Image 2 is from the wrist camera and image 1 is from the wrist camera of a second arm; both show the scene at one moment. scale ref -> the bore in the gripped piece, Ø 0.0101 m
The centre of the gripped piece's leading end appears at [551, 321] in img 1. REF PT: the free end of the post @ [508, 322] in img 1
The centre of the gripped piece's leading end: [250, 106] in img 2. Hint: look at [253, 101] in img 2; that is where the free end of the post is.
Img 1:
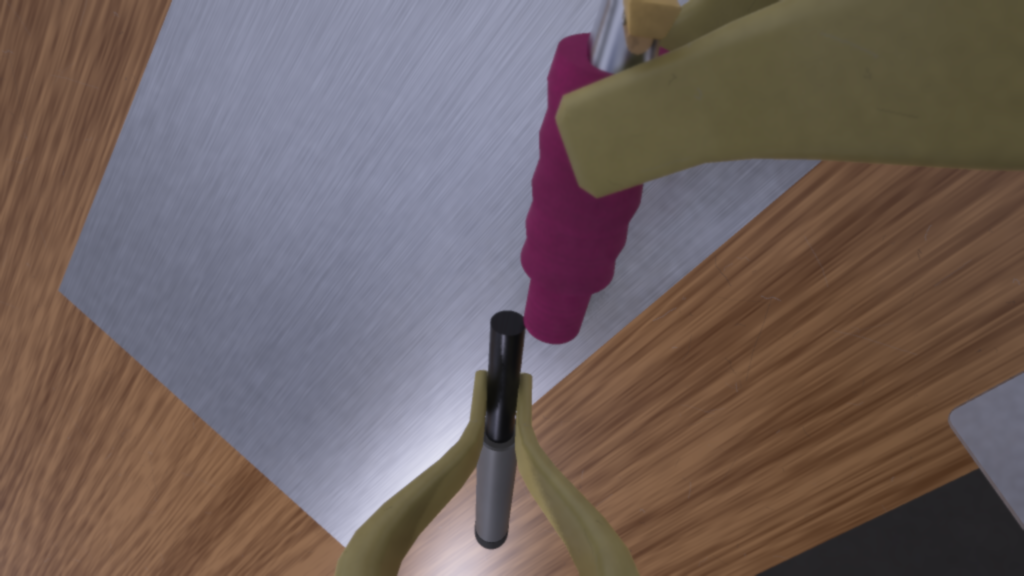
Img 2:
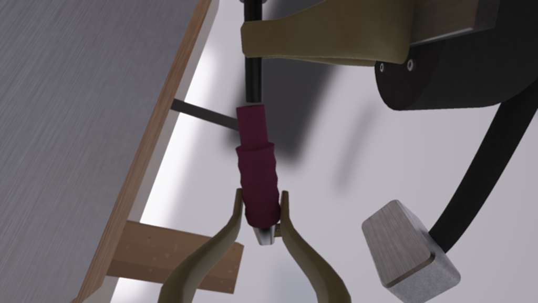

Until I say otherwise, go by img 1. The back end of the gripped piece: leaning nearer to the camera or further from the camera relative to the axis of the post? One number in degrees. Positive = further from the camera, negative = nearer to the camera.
-7
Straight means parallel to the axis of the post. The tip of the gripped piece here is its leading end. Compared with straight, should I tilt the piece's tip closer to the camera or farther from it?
Closer to the camera.
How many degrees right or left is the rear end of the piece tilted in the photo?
3° right.
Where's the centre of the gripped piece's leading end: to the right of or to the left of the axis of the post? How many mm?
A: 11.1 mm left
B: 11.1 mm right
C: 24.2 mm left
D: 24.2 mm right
B
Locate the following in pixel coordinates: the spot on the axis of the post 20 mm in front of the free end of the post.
[513, 259]
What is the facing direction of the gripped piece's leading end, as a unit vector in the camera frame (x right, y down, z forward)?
[-0.10, 0.69, 0.72]
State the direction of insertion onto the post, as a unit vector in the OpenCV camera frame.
[-0.06, 0.77, 0.64]
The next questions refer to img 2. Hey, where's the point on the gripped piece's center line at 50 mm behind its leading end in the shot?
[260, 195]
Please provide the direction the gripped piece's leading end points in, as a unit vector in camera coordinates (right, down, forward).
[-0.10, -0.96, -0.25]
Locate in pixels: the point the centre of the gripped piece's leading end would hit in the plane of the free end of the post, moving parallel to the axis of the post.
[250, 104]
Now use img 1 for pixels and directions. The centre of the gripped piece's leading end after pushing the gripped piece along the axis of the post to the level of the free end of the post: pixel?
[551, 324]
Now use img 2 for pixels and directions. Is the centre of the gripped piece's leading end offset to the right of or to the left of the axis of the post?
Left
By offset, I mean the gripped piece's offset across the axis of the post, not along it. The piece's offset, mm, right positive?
-2.1 mm
